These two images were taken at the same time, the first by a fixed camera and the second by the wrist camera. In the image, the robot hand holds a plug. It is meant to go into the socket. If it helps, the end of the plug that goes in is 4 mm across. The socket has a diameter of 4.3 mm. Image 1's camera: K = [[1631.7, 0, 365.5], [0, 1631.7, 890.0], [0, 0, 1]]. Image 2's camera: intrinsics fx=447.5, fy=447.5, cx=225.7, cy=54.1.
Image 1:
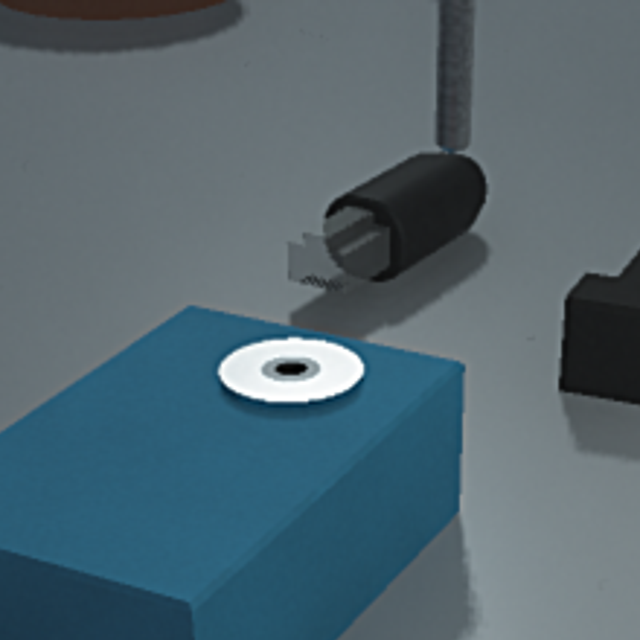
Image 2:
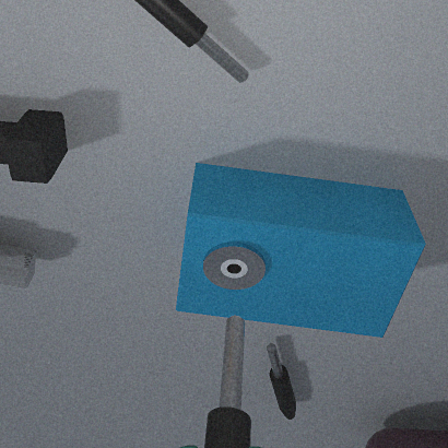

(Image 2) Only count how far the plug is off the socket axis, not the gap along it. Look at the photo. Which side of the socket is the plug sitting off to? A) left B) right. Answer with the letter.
B
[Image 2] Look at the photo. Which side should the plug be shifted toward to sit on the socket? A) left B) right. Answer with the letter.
A
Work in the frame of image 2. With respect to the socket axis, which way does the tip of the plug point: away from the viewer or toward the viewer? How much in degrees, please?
1° toward
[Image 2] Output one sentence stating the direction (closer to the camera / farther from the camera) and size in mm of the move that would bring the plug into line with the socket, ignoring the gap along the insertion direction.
Move it 21 mm farther from the camera.
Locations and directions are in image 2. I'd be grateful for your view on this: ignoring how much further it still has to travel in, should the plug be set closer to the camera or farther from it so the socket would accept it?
farther
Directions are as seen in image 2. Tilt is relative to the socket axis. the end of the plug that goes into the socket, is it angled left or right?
right
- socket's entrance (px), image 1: x=291, y=369
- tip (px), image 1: x=452, y=148
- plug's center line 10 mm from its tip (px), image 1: x=455, y=50
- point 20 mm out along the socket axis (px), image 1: x=285, y=208
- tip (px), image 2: x=235, y=319
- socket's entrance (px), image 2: x=234, y=268
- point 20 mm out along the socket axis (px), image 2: x=231, y=337
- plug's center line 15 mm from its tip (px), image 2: x=230, y=399
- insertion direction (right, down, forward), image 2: [0.05, -0.44, 0.90]
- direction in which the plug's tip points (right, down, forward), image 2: [0.08, -0.44, 0.89]
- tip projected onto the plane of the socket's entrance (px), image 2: x=238, y=215
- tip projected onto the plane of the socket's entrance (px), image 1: x=445, y=396
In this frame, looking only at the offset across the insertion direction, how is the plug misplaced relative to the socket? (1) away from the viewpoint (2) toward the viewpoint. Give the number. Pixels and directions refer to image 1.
2
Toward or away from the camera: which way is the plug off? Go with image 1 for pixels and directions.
Toward the camera
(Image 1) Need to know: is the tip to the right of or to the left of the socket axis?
right
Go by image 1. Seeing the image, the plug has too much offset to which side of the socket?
The right
